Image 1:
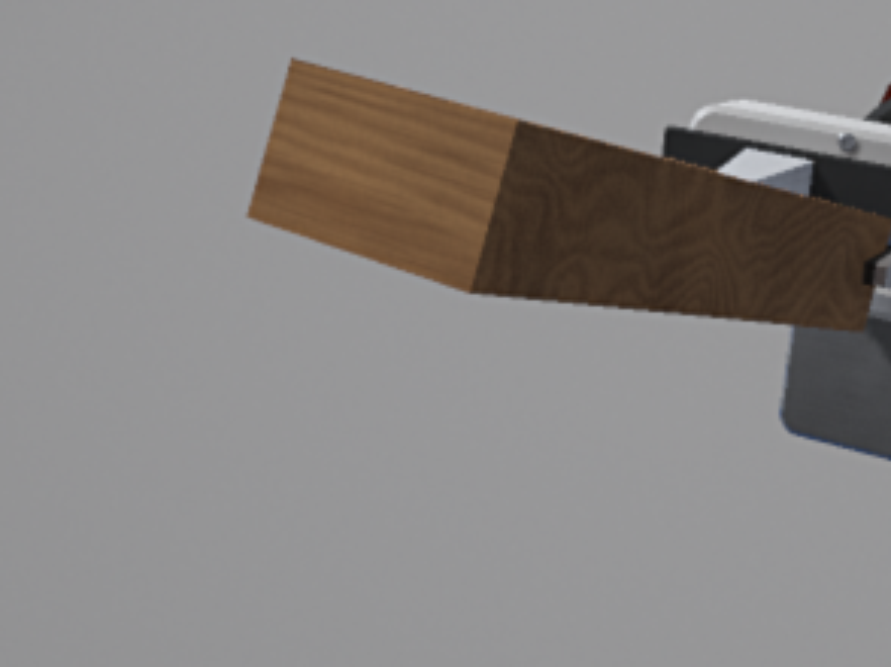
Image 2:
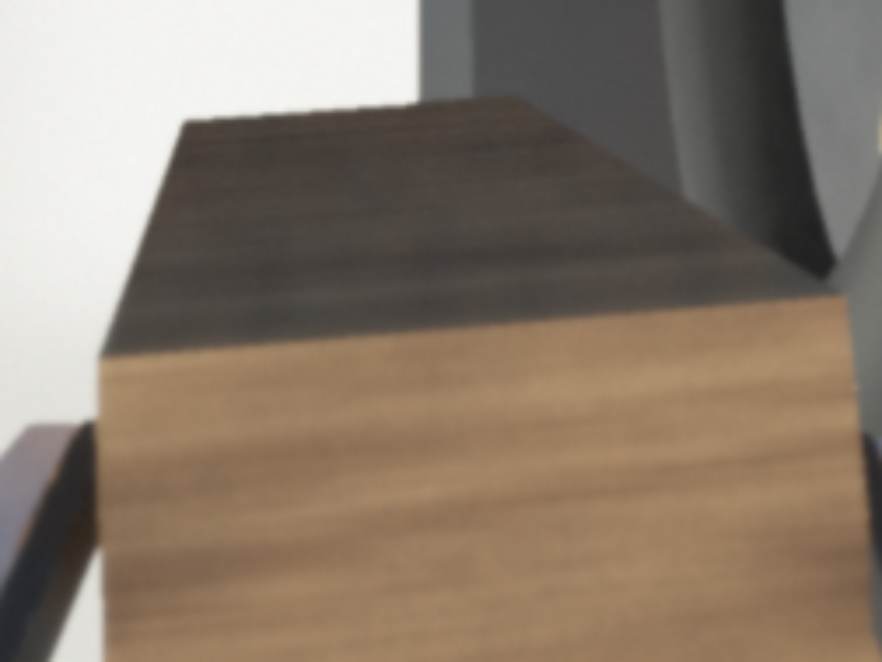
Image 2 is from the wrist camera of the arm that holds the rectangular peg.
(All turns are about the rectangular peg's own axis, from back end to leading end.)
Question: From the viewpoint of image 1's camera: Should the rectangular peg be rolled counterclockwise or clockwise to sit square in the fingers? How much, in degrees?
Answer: Counterclockwise, 4 degrees
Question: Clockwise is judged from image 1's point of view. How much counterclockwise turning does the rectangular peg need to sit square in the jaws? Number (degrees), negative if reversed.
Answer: 4
